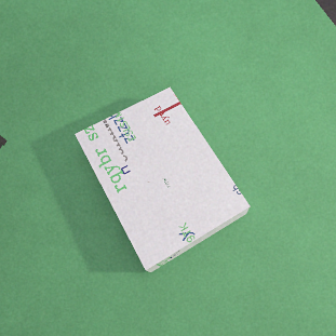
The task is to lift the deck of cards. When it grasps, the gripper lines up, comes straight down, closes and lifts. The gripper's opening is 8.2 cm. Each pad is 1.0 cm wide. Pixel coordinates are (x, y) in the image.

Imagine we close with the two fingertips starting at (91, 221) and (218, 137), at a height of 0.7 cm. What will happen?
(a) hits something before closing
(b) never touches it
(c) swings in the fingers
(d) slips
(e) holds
e
